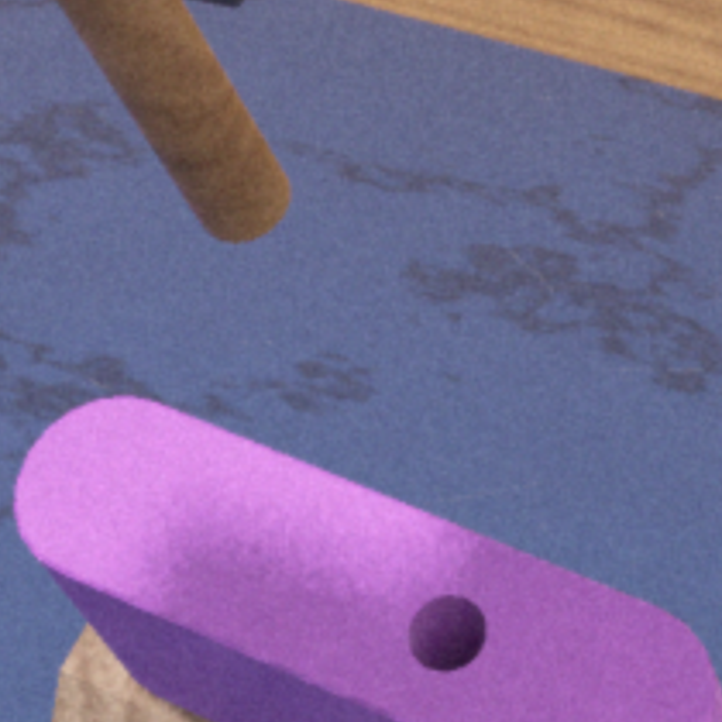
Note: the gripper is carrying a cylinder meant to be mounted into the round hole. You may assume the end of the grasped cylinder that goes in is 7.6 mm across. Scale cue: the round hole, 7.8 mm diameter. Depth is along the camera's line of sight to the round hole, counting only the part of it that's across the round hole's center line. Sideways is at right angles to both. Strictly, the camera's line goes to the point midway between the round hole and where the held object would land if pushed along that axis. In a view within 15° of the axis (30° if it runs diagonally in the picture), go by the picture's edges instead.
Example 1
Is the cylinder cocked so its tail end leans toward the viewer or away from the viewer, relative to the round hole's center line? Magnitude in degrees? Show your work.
Tip at (247, 205)
20 mm back along its center line: (161, 67)
If it were straight, that would be at (172, 69)
The difference has a component of 6.7 px away from the viewer
At about 11.02 px/mm, that's 6.7 / 11.02 = 0.6 mm
Its tail end leans asin(0.6 / 20) = 2° that way, so its tip points toward the viewer
Final answer: 2° away
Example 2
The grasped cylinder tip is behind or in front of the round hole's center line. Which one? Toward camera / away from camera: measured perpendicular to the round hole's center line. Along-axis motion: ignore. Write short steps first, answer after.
Tip at (247, 205), round hole at (447, 633)
Gap along the axis ≈ 76.5 mm
Pushed straight in, it lands at (464, 599)
Its miss has a component of 21.1 px away from the viewer
Scale that way ≈ 9.47 px/mm
Offset = 21.1 / 9.47 = 2.2 mm
Final answer: Behind
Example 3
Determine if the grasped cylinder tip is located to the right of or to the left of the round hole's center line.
Right
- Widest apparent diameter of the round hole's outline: 81 px
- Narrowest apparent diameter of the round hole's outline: 73 px
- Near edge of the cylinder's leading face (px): (262, 233)
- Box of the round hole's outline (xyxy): [408, 595, 487, 671]
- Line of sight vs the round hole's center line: 26°
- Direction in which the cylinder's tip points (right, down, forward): [0.28, 0.54, 0.79]
